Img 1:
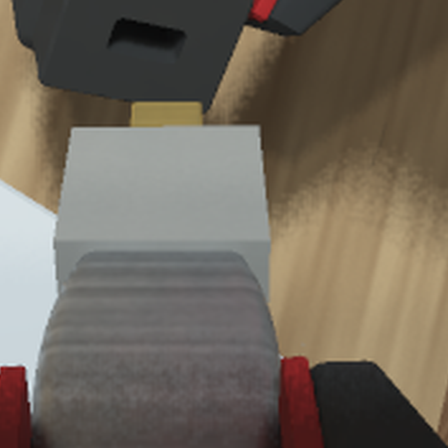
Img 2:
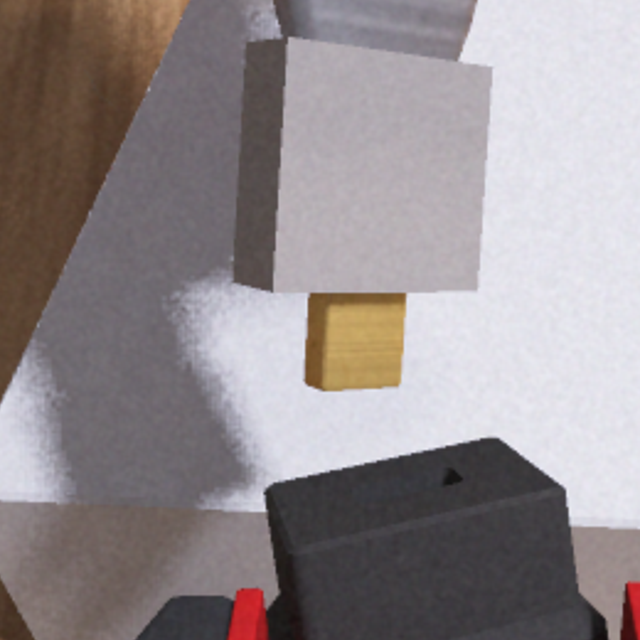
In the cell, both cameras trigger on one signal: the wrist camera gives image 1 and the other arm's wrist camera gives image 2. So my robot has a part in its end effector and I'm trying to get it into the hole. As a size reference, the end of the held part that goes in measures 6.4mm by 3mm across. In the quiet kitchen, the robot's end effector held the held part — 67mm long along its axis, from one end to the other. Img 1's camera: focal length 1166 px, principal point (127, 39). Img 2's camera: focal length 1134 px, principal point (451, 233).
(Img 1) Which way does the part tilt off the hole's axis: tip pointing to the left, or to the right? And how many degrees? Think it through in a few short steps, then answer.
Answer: Tip at (167, 114)
30 mm back along its center line: (160, 338)
If it were straight, that would be at (243, 355)
The difference has a component of 73.7 px to the left
At about 14.18 px/mm, that's 73.7 / 14.18 = 5.2 mm
Its tail end leans asin(5.2 / 30) = 10° that way, so its tip points to the right
Answer: Right, 10 deg
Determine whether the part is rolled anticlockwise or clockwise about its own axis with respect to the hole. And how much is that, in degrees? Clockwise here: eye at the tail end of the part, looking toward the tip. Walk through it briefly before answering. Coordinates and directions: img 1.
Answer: Across its tip, its midline runs from (132, 115) to (201, 114)
Matched to the hole, that would run from (134, 104) to (199, 124)
So it's rolled about 20° anticlockwise
Answer: Anticlockwise, 20 deg
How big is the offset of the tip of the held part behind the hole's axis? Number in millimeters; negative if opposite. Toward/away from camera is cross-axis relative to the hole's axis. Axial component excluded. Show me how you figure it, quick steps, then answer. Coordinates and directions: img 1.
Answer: Img 1: tip at (167, 114), hole at (146, 41)
Img 2: tip at (352, 385), hole at (406, 484)
Let g be the gap along the axis, d the offset away from img 1's camera, and s the offset to the right in img 1
s ≈ -0.3 mm
In img 1 it looks 7.0 mm out along the axis: 0.54 g + 0.84 d = 7.0
In img 2 it looks 7.2 mm out along the axis: 0.95 g + 0.22 d - 0.22 s = 7.2
Solving: g = 6.6 mm, d = 4.1 mm
Answer: 4.1
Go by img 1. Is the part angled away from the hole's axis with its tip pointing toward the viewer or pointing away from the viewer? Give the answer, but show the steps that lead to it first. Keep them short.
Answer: Tip at (167, 114)
30 mm back along its center line: (160, 338)
If it were straight, that would be at (243, 355)
The difference has a component of 33.8 px toward the viewer
At about 10.0 px/mm, that's 33.8 / 10.0 = 3.4 mm
Its tail end leans asin(3.4 / 30) = 7° that way, so its tip points away from the viewer
Answer: Away
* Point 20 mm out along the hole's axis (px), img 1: (187, 168)
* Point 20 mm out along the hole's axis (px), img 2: (364, 189)
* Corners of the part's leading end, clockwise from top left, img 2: (301, 384), (380, 379), (403, 387), (322, 392)
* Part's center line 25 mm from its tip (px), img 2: (375, 21)
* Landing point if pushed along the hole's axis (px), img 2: (365, 477)
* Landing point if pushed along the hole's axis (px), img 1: (154, 76)
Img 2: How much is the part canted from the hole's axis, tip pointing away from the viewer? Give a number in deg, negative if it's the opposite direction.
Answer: -2
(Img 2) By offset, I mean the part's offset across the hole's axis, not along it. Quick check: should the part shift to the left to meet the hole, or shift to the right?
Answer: It should shift to the right.
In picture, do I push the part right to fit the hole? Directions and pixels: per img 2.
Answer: Yes
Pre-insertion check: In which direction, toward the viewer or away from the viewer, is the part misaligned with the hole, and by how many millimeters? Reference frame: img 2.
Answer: Away from the viewer, 3.2 mm
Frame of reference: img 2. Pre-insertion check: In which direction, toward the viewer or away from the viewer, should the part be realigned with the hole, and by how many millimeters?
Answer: Toward the viewer, 3.2 mm
